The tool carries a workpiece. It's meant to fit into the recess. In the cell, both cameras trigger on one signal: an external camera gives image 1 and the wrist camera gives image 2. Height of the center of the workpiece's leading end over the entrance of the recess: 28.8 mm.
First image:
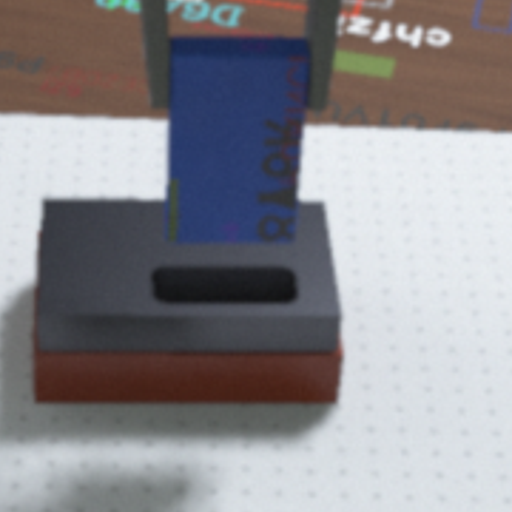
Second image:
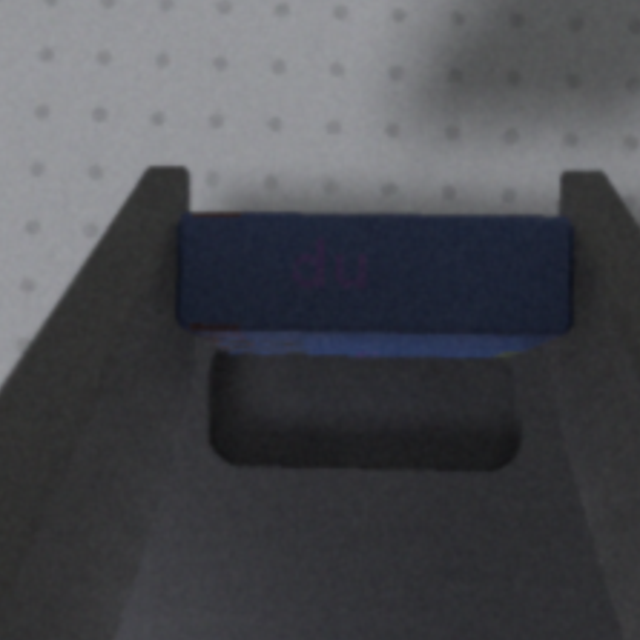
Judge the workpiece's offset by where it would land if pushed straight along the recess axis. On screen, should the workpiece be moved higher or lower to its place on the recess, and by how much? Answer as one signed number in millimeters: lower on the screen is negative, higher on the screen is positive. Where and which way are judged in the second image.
-11.5 mm

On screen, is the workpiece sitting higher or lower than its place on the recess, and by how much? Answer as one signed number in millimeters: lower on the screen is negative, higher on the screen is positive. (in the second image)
+11.5 mm

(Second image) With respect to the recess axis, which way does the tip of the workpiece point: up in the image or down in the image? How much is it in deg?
0 deg

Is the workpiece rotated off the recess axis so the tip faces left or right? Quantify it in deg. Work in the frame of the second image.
0 deg
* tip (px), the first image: (229, 232)
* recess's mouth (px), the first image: (224, 284)
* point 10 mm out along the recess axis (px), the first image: (226, 259)
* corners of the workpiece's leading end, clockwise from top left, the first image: (166, 221), (290, 221), (293, 242), (167, 242)
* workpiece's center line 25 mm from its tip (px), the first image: (233, 161)
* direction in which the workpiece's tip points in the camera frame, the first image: [-0.04, 0.74, 0.67]
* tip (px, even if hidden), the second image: (369, 310)
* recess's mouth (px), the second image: (364, 403)
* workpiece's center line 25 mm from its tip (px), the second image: (370, 298)
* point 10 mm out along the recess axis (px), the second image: (364, 402)
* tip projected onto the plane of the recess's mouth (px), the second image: (369, 323)
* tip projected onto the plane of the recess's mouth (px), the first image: (224, 308)
